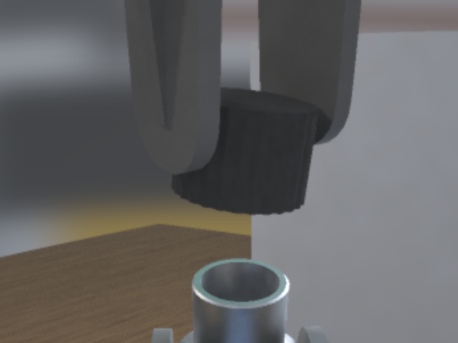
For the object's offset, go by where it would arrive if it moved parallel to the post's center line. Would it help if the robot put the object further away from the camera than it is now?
No
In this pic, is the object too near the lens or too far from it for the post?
Too far
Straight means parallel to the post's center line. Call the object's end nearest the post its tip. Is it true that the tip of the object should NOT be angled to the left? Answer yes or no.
yes
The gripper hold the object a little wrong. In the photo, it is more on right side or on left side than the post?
Left side
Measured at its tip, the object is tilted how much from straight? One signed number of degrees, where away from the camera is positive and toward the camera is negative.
-3.9°
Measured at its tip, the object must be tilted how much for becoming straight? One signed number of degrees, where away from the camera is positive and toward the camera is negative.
+3.9°
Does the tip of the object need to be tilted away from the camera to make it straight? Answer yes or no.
yes
